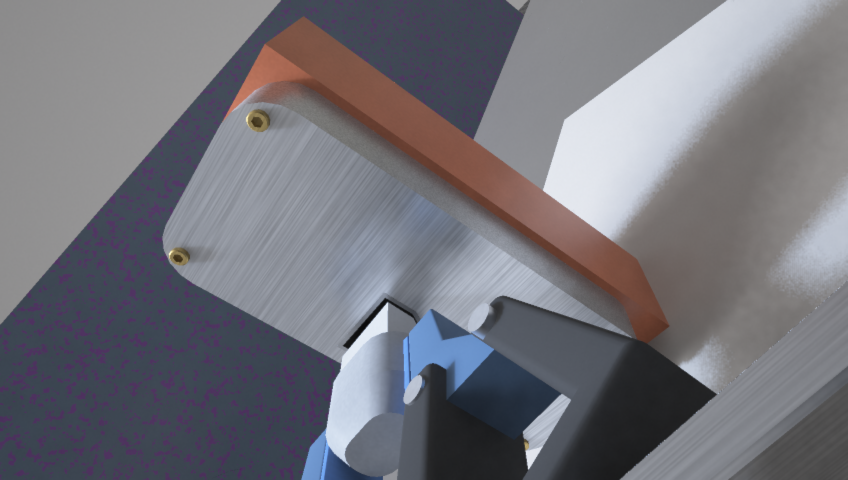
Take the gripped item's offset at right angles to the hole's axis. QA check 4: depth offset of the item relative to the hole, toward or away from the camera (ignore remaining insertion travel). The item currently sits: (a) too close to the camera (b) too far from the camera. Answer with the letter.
a
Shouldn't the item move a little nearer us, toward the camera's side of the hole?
No
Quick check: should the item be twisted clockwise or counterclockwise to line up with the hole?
counterclockwise
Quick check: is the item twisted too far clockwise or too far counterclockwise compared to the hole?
clockwise
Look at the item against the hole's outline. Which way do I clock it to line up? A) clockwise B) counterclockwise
B
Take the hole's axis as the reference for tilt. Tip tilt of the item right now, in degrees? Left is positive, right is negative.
+5°
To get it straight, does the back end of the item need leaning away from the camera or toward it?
Away from the camera
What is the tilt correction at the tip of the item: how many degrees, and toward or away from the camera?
9° toward the camera
